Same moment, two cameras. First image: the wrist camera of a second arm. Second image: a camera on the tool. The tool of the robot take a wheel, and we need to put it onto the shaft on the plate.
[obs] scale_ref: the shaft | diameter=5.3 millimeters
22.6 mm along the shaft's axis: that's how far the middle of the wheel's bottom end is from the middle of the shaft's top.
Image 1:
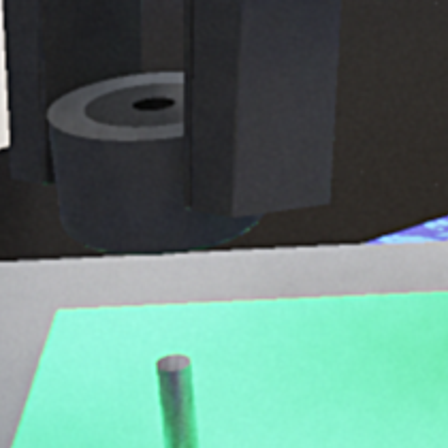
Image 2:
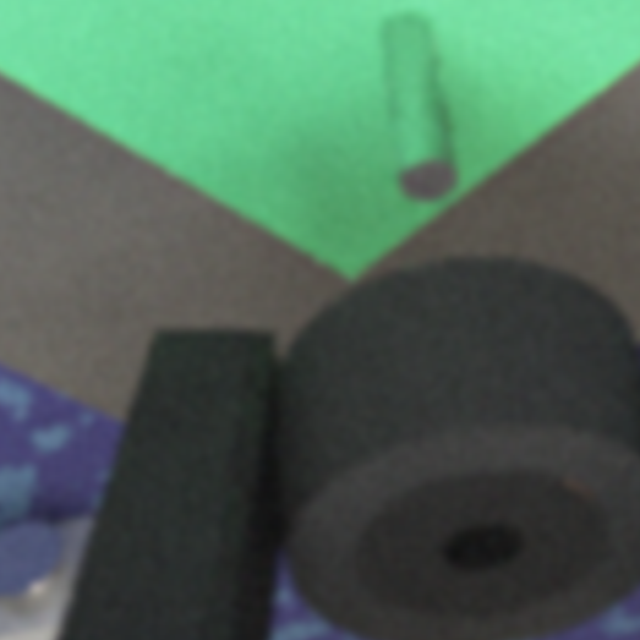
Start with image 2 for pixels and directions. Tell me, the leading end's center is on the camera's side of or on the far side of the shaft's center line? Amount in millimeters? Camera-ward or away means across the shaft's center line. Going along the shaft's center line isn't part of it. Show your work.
Image 2: leading end at (457, 373), shaft at (428, 180)
Image 1: leading end at (164, 216), shaft at (173, 362)
Let g be the gap along the axis, d the offset away from image 2's camera, and s the offset to the right in image 2
s ≈ 0.1 mm
In image 2 it looks 15.2 mm out along the axis: 0.71 g + 0.71 d = 15.2
In image 1 it looks 20.3 mm out along the axis: 0.88 g - 0.33 d - 0.34 s = 20.3
Solving: g = 22.6 mm, d = -1.2 mm
Final answer: camera's side, 1.2 mm
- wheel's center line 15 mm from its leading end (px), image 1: (154, 113)
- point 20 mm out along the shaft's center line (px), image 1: (160, 236)
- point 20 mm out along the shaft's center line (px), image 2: (454, 356)
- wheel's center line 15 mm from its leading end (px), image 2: (481, 533)
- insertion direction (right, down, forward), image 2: [-0.12, -0.71, 0.69]
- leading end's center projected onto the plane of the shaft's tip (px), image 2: (428, 171)
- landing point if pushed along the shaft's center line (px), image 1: (178, 359)
